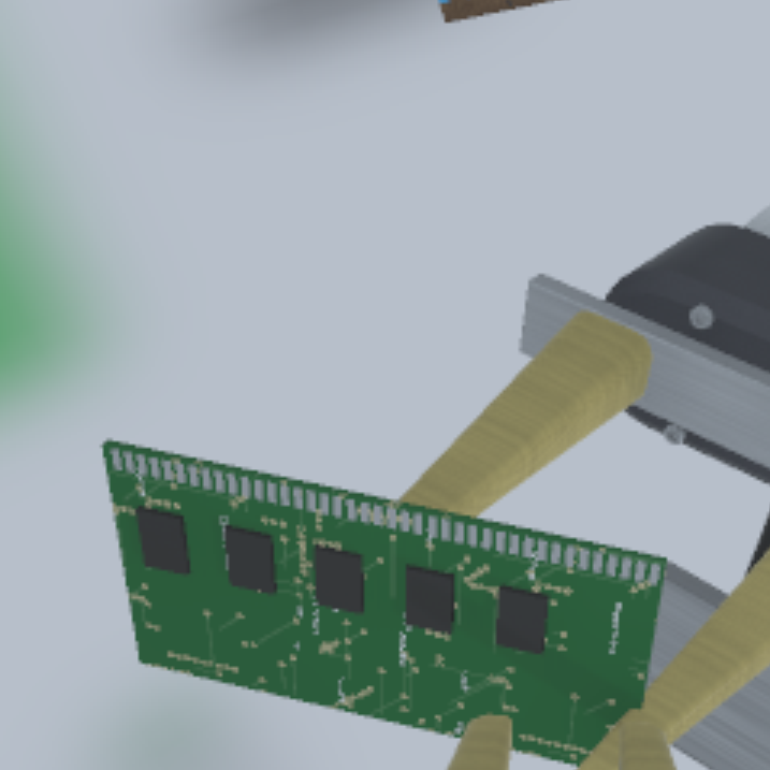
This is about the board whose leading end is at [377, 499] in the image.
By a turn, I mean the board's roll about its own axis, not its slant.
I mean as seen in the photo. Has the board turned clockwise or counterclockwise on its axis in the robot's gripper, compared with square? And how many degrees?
counterclockwise, 19 degrees

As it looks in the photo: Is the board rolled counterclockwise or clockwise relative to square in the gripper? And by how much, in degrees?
counterclockwise, 19 degrees

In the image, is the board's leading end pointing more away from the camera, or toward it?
toward

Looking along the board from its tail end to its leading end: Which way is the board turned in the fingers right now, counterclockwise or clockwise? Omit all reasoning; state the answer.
clockwise
